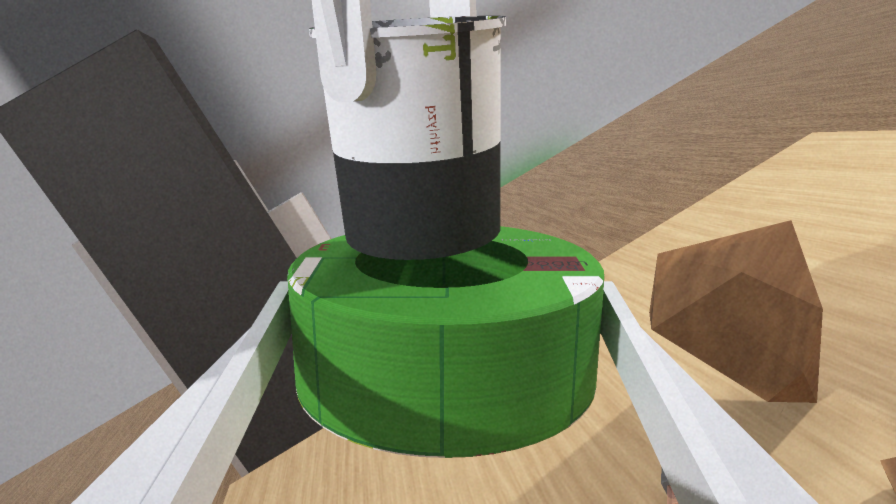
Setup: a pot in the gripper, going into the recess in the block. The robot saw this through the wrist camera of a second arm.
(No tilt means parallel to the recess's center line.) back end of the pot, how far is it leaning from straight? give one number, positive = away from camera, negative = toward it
-5.3°
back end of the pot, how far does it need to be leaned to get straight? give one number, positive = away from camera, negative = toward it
+5.3°
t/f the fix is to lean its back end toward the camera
false
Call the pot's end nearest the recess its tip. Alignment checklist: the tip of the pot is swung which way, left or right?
right
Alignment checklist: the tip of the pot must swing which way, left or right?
left
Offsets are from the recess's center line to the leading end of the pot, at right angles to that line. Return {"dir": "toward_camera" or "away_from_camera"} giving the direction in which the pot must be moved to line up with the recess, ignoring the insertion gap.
{"dir": "toward_camera"}
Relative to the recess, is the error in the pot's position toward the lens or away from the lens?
Away from the lens
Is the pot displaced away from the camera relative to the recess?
Yes
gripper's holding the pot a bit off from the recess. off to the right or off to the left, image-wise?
to the left
